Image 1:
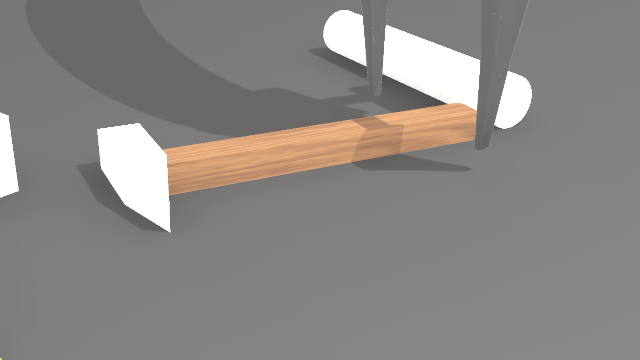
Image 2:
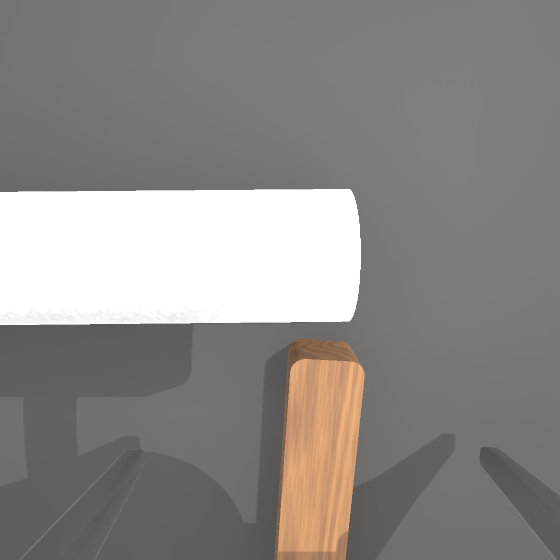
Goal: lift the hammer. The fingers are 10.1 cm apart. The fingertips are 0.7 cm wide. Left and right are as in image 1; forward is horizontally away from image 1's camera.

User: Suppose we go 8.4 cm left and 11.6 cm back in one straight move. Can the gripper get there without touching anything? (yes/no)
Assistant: no
